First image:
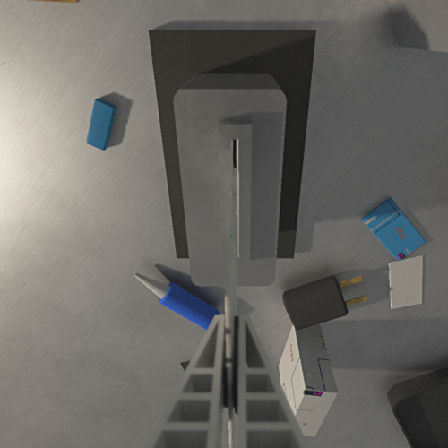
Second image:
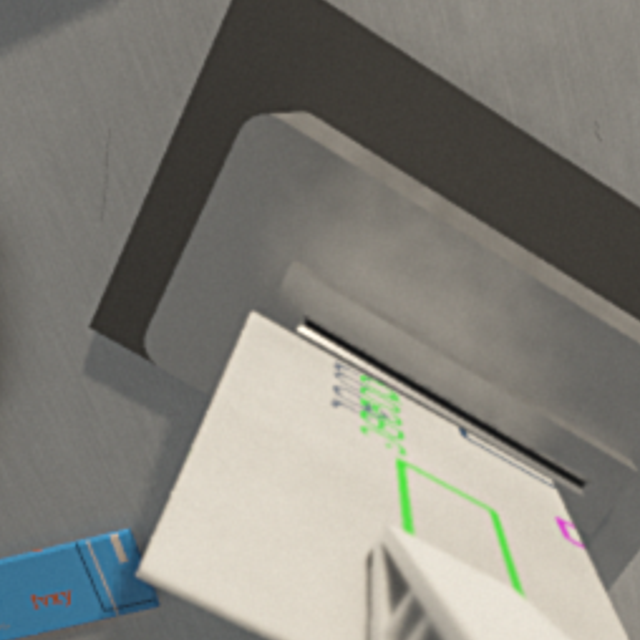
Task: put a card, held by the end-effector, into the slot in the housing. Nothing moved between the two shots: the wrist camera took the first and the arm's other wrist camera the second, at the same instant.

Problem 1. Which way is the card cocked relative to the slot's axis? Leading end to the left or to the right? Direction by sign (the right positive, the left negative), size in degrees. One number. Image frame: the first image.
0

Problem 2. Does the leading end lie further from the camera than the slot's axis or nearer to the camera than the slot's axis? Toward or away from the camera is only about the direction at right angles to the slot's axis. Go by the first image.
further

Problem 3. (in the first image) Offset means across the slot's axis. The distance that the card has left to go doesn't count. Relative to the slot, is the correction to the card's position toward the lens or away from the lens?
Toward the lens

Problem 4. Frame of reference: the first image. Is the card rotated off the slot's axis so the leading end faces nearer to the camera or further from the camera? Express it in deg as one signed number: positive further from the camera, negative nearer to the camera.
3

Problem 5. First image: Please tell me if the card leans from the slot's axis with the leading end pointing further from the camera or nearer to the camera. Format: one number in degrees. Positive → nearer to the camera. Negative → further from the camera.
-3

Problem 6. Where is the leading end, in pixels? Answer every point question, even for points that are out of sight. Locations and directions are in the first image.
(235, 231)

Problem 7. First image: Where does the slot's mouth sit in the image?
(235, 204)

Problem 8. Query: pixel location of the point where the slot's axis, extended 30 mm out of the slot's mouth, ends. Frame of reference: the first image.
(234, 237)

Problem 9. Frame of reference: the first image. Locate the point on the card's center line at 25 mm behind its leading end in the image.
(234, 259)

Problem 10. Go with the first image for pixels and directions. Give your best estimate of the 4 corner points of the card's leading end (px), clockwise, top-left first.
(234, 171), (236, 171), (237, 281), (235, 281)

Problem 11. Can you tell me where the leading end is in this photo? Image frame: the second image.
(406, 401)

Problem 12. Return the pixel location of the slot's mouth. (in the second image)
(449, 407)

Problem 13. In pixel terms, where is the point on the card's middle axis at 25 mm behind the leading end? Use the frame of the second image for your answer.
(414, 456)

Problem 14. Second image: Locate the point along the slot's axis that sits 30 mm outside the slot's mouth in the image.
(457, 467)

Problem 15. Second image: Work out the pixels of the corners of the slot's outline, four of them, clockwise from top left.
(311, 321), (583, 481), (578, 488), (306, 330)

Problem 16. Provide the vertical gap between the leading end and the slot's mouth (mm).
9.9

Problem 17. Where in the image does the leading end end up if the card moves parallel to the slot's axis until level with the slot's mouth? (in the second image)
(406, 384)

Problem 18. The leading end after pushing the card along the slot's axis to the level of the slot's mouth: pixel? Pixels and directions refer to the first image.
(236, 220)

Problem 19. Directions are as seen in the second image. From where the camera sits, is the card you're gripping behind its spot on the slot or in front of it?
In front

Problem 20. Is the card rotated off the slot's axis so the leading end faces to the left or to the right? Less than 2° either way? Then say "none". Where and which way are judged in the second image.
left

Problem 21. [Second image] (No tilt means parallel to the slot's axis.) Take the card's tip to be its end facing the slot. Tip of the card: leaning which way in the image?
Left
